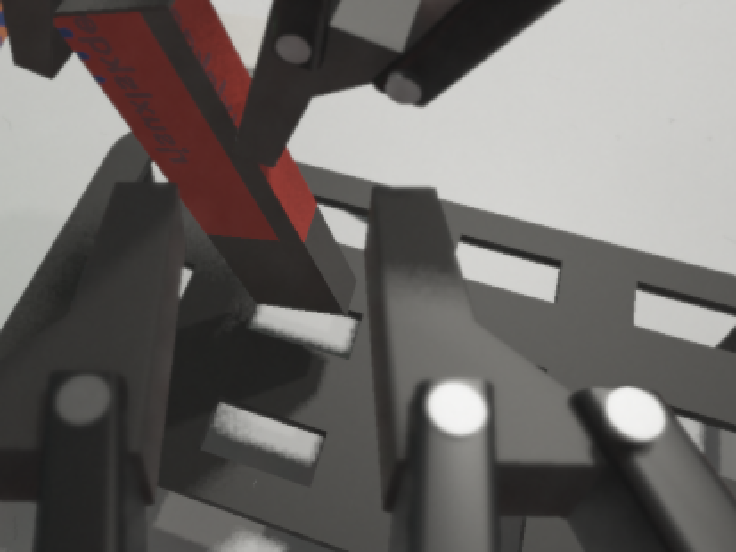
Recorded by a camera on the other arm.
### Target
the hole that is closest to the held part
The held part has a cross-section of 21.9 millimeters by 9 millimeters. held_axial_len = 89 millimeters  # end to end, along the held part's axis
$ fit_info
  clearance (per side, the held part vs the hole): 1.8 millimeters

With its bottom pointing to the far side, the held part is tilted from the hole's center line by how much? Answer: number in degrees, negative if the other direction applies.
0
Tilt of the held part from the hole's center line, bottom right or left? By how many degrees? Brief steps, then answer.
Bottom at (306, 294)
50 mm back along its center line: (221, 155)
If it were straight, that would be at (315, 152)
The difference has a component of 94.7 px left
At about 5.6 px/mm, that's 94.7 / 5.6 = 16.9 mm
Its rear end leans asin(16.9 / 50) = 20° that way, so its bottom points right
Final answer: 20 degrees right
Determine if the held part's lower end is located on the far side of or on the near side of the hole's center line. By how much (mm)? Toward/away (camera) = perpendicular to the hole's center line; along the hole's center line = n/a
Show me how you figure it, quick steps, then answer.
Bottom at (306, 294), hole at (304, 320)
Gap along the axis ≈ 12.9 mm
Pushed straight in, it lands at (305, 321)
Its miss has a component of 0.1 px to the near side
Scale that way ≈ 3.78 px/mm
Offset = 0.1 / 3.78 = 0.0 mm
Final answer: 0.0 mm
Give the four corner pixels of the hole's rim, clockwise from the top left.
(262, 284), (363, 313), (349, 360), (245, 327)
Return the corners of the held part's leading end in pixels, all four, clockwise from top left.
(271, 274), (354, 283), (345, 315), (260, 303)
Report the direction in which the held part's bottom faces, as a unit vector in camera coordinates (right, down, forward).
[0.35, 0.61, 0.71]
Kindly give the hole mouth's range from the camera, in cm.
19.5 cm
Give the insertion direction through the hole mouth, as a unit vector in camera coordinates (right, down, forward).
[0.02, 0.62, 0.79]
